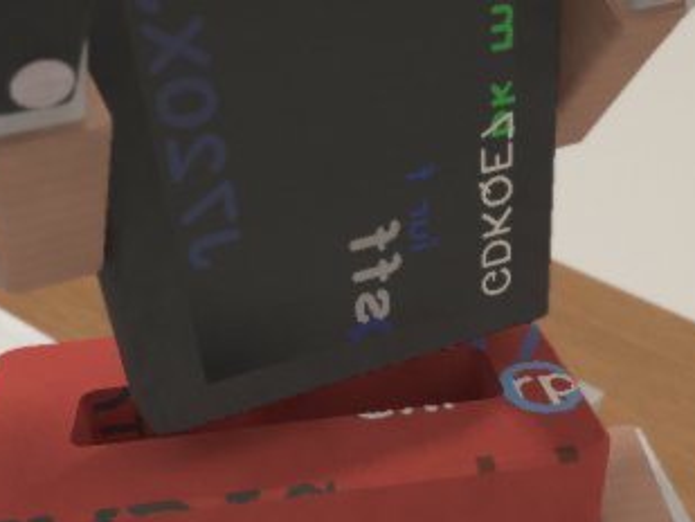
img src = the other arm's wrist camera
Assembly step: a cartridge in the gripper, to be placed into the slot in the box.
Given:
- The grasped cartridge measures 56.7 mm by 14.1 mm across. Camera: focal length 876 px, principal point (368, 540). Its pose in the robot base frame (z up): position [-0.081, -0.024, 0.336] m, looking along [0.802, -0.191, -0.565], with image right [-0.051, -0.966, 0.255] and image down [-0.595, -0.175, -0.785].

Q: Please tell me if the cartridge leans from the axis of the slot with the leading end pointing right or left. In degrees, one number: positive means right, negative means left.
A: 1

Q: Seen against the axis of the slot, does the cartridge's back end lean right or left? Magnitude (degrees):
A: left, 1°

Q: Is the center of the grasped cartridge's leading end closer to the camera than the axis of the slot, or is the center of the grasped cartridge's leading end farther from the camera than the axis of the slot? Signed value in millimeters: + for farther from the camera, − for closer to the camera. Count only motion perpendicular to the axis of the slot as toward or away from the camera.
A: 0.1

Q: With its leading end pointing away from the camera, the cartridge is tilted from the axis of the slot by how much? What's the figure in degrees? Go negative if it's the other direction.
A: -2

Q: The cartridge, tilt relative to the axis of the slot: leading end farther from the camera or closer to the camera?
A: closer

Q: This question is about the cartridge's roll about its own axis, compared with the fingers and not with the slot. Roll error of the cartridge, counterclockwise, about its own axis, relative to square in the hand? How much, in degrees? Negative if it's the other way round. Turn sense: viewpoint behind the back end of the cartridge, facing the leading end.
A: -5

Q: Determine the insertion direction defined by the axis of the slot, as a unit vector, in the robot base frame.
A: [0.05, -0.31, -0.95]

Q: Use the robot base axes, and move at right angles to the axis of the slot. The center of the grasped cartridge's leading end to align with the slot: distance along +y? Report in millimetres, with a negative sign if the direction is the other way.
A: 8.2

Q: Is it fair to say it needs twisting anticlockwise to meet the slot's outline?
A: No

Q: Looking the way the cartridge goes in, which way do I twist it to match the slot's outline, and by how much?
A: Clockwise, 20°

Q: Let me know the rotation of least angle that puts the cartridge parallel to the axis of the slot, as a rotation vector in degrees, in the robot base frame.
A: [2, -2, 1]

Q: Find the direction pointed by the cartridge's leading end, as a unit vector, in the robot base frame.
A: [0.02, -0.34, -0.94]

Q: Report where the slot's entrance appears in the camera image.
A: (288, 393)

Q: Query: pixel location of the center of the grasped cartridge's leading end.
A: (347, 352)

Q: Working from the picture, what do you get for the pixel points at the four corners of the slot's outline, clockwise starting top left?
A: (81, 391), (482, 345), (508, 396), (67, 449)

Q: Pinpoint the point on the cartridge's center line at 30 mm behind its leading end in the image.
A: (321, 108)

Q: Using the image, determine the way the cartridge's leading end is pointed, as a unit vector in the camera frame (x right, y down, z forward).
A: [0.08, 0.79, 0.61]

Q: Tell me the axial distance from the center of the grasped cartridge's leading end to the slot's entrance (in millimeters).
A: 5.2 mm

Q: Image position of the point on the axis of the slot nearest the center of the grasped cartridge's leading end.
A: (283, 359)
